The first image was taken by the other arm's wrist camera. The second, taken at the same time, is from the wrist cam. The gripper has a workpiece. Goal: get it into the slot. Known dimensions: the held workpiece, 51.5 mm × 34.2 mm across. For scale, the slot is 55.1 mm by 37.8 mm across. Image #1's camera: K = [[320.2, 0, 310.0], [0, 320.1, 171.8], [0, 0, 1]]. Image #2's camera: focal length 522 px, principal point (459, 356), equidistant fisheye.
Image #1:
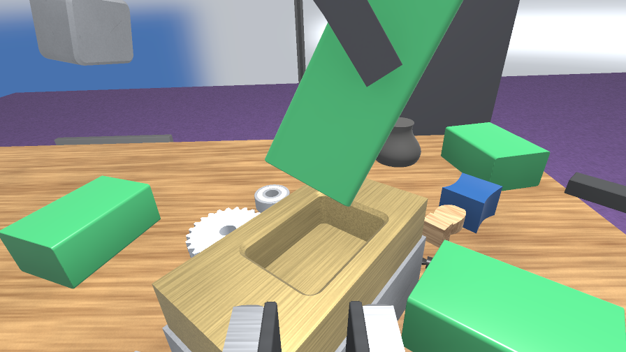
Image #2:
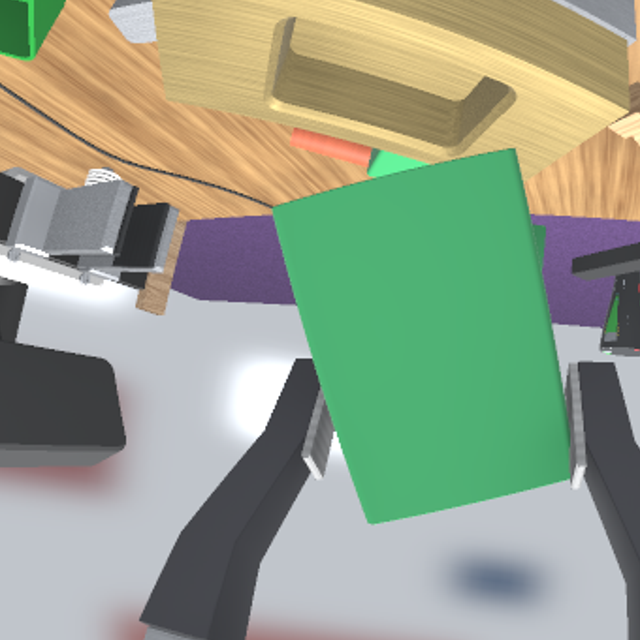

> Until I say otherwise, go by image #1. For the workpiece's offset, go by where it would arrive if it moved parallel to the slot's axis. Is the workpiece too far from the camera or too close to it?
Too far from the camera, by 8.0 mm.
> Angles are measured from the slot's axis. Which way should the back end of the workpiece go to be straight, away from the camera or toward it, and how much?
Toward the camera, 15 degrees.
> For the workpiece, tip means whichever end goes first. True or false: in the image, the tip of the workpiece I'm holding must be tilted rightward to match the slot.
True
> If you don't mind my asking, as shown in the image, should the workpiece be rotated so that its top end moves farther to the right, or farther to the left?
Its top end should move 28° farther to the left.
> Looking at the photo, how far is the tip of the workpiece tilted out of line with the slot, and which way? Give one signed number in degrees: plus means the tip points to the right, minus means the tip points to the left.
-28°
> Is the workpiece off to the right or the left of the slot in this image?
The right
